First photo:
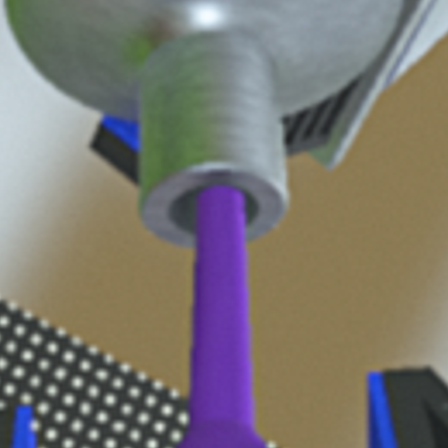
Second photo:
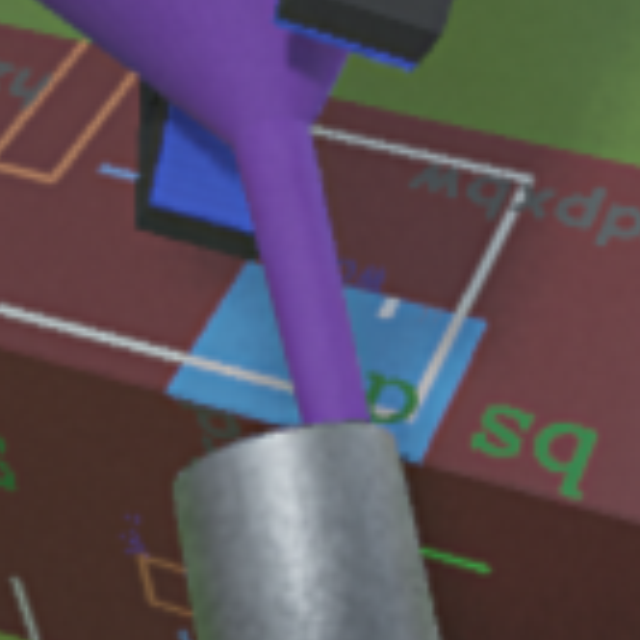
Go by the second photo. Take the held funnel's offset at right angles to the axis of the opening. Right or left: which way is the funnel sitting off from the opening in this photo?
right

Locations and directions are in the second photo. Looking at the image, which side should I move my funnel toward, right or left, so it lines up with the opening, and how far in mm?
Left, 4.2 mm

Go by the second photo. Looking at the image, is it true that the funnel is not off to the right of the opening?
No

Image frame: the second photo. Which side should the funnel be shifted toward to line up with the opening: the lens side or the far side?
the lens side

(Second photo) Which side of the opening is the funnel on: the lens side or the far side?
the far side

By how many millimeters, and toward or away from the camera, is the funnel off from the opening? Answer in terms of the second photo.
1.1 mm away from the camera.
